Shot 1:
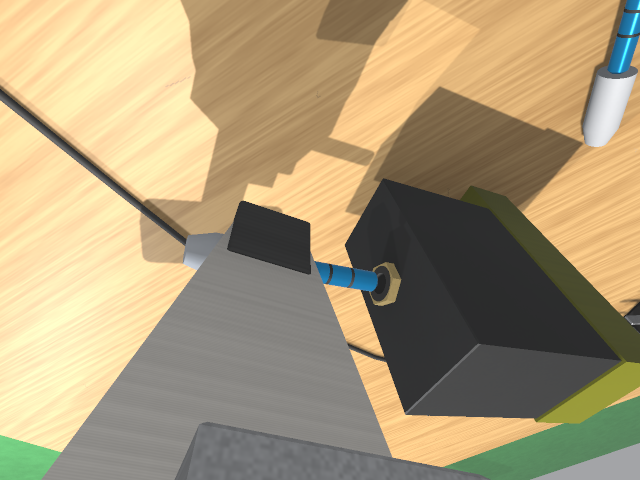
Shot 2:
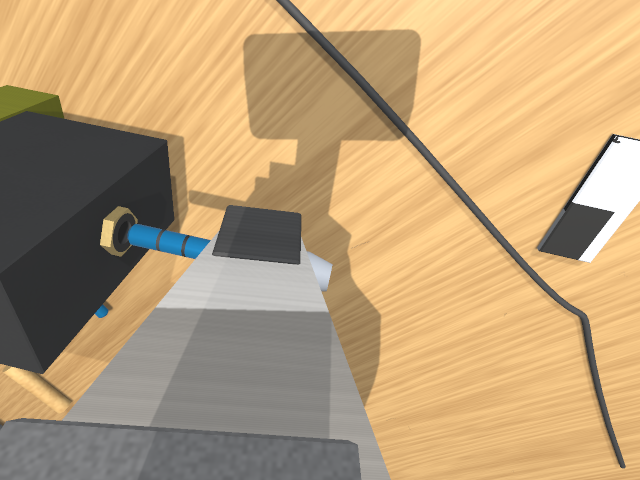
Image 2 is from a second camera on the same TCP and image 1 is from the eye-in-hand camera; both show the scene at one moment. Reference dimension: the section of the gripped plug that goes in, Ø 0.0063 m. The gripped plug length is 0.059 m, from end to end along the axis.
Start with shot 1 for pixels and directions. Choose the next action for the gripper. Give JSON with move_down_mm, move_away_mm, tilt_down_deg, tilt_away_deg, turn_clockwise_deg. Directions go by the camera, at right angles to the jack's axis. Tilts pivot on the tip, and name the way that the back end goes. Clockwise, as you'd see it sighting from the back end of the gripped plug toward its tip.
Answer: {"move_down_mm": 0.2, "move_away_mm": -0.2, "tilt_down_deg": 0, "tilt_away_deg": 0, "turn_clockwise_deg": 0}
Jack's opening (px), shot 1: [379, 283]
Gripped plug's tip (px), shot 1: [374, 282]
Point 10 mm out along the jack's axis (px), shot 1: [352, 278]
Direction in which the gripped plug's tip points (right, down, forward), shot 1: [0.92, 0.18, 0.36]
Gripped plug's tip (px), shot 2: [131, 233]
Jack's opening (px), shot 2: [124, 232]
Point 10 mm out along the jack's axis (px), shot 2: [157, 240]
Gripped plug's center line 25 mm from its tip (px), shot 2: [214, 252]
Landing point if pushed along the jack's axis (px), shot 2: [125, 232]
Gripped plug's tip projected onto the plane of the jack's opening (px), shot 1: [379, 282]

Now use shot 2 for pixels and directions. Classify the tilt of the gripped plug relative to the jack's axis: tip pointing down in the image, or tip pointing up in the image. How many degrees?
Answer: 0°

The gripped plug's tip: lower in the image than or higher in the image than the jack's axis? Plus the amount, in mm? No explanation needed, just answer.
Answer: 0.2 mm higher
